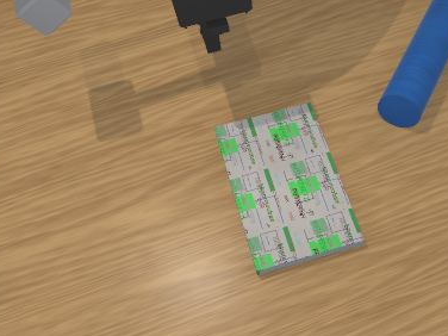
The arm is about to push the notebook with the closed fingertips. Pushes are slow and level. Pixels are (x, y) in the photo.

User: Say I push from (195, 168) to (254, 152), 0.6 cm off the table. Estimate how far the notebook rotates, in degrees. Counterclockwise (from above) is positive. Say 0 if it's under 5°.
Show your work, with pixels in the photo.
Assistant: In the photo, it goes mostly right.
The center of mass is at (285, 184).
The push's line passes above the center of mass.
Pushing right, above the center of mass, turns it clockwise.
Answer: -16
